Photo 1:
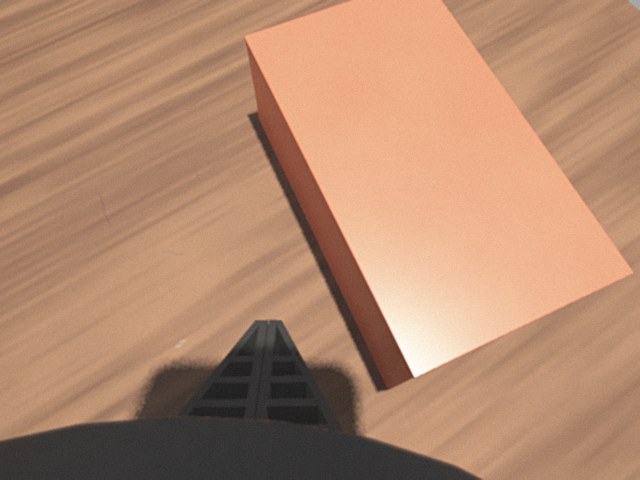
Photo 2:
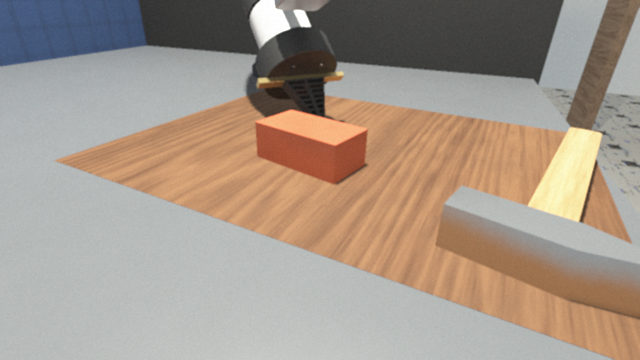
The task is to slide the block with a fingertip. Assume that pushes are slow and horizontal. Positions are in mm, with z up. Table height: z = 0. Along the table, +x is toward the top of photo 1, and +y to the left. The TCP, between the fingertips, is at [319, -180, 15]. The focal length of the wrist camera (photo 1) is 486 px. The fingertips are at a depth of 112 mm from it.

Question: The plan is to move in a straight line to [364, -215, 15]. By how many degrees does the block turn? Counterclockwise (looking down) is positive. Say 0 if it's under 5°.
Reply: 0

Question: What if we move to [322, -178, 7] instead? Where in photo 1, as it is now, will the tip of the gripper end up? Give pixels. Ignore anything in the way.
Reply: [264, 329]

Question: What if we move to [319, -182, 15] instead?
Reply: [278, 333]
